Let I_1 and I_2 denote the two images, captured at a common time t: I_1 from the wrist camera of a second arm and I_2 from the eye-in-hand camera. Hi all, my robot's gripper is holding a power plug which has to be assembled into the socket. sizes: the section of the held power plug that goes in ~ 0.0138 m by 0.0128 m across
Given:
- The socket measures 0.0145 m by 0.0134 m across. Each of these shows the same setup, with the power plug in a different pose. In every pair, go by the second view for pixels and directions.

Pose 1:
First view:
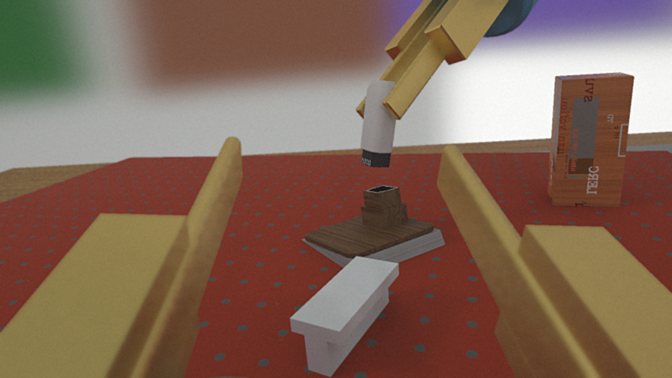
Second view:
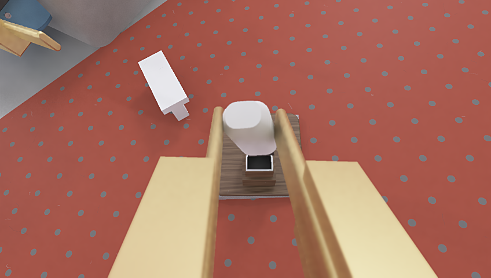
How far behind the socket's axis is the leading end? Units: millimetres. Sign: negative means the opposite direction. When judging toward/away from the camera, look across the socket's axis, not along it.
2.2
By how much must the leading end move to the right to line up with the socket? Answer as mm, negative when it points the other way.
-0.5
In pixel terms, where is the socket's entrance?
(259, 158)
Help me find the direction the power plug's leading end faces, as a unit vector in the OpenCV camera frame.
[0.19, 0.26, 0.95]

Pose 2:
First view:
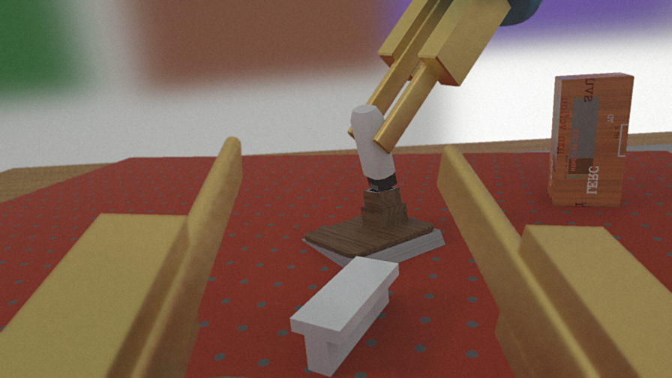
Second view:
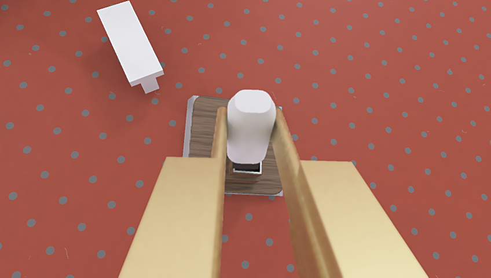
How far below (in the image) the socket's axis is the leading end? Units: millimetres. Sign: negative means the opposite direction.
0.0
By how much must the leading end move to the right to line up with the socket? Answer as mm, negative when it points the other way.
2.1
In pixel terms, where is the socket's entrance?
(247, 159)
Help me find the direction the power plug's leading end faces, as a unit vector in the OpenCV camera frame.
[-0.06, 0.50, 0.86]

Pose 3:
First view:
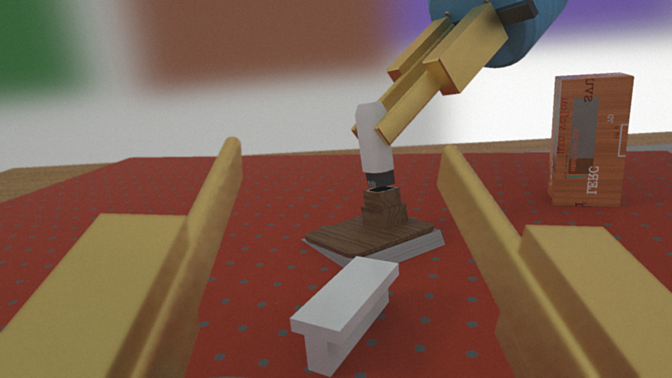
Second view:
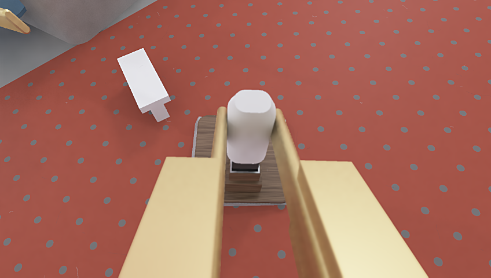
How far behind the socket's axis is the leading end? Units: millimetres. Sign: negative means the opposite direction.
0.0
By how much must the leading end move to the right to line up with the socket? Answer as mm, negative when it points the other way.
0.0
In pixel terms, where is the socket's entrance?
(244, 160)
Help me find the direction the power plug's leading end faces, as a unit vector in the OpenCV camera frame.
[-0.06, 0.50, 0.86]

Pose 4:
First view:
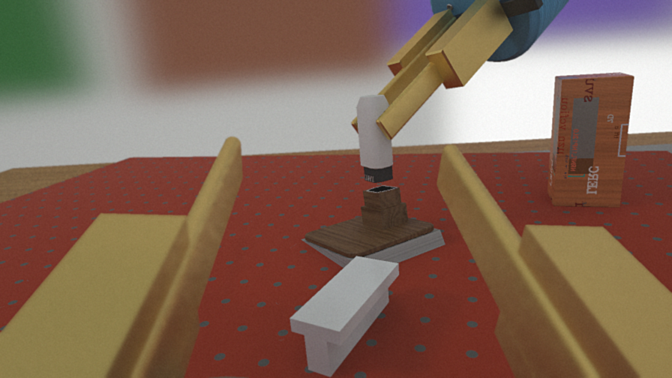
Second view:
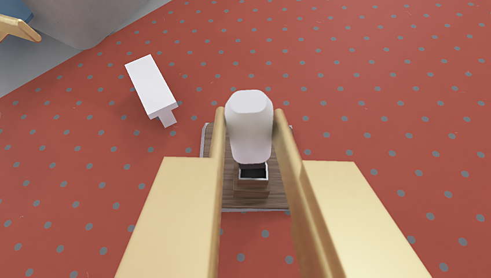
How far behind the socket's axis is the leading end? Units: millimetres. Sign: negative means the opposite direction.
2.0
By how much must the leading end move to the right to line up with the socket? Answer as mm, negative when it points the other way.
1.7
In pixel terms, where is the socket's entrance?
(253, 167)
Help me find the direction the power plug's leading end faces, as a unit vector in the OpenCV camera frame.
[0.05, 0.50, 0.86]
